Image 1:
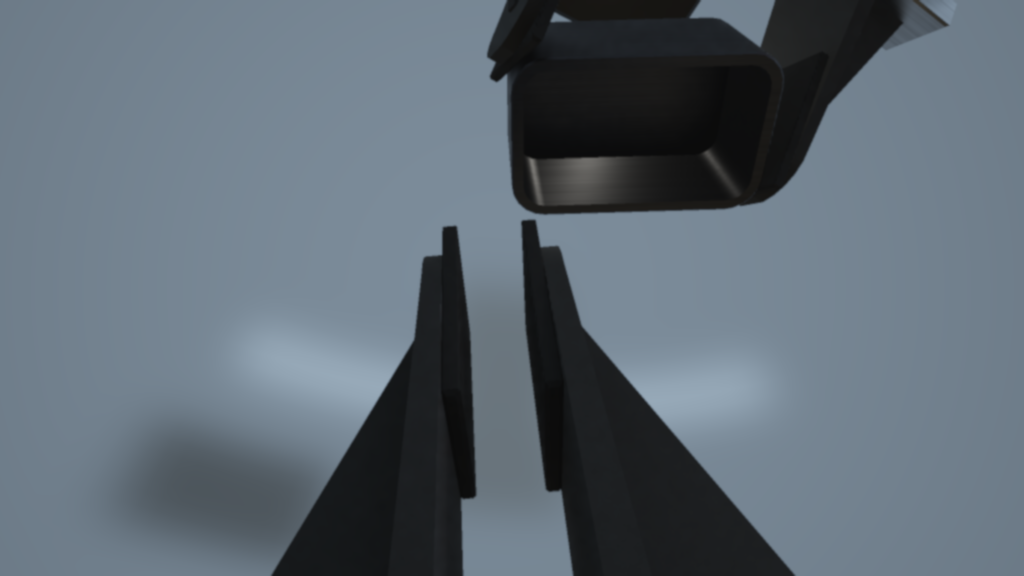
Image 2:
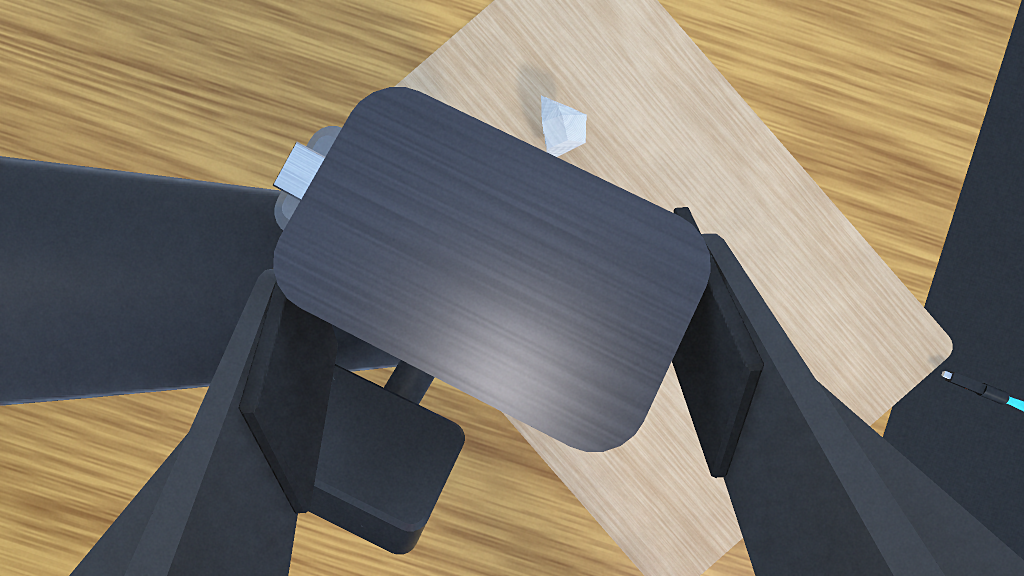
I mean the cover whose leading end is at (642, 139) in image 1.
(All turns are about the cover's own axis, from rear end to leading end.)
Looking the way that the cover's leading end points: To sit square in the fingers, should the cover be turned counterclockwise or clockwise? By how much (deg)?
Counterclockwise, 32°
